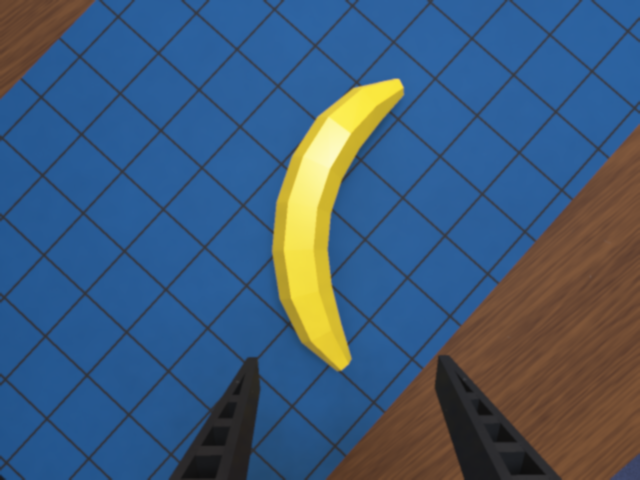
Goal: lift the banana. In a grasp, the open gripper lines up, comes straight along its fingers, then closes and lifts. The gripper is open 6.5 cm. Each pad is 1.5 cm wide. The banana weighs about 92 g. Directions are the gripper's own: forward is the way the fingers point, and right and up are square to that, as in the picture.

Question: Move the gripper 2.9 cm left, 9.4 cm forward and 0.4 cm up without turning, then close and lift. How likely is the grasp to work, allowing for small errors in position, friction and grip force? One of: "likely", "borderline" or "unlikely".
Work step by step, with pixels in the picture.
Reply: Open fingertips: [231, 255] and [343, 254]
Their height above the table: 1.5 cm
Way in: clear.
The fingers overlap it by 1.7 cm from their tips.
Width at the pads: 3.1 cm
Once gripped, the pads press on it about 5° from head-on.
Weight: about 92 g
Center of mass: [320, 211]
The pads can hold that.
Answer: likely
